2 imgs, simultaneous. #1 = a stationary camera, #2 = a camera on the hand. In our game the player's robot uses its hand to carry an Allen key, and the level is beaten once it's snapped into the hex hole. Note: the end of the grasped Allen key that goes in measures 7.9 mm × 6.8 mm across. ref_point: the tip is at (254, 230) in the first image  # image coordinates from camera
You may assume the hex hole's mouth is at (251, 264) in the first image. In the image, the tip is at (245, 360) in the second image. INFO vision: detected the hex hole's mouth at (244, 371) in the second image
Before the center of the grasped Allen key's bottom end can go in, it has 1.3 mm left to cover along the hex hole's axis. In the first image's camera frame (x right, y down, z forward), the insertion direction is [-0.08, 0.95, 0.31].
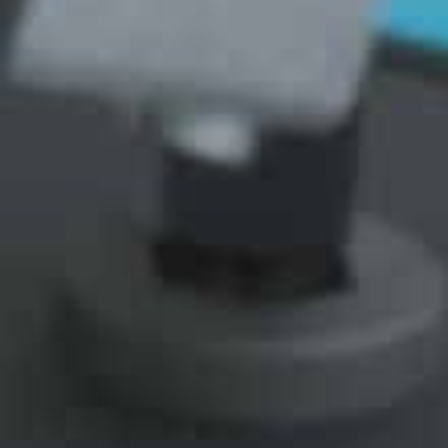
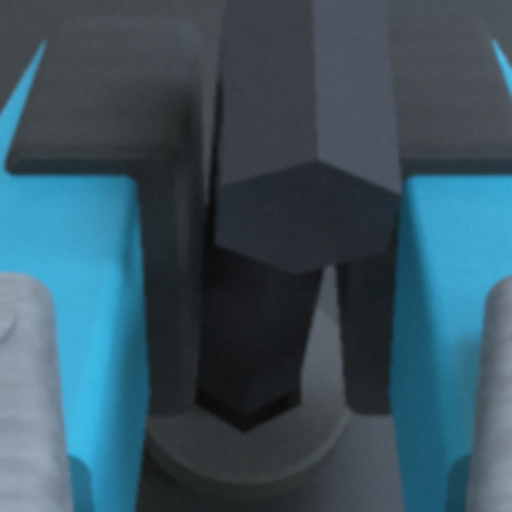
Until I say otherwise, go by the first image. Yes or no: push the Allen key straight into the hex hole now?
Yes. It's lined up and straight, so push it straight in.
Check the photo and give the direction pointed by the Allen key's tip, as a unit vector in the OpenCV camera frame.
[-0.08, 0.95, 0.31]
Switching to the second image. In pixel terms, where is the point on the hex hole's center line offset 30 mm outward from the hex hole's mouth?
(289, 79)
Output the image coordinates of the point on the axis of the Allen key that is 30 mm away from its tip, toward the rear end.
(291, 60)
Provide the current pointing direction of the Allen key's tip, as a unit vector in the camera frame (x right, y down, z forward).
[-0.09, 0.68, 0.73]
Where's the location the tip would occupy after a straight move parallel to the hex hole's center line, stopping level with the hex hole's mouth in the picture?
(243, 370)
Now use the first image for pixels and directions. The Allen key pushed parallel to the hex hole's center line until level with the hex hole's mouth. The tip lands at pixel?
(251, 263)
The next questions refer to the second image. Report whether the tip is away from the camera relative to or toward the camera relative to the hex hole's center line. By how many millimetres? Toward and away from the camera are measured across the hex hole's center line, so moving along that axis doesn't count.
0.0 mm
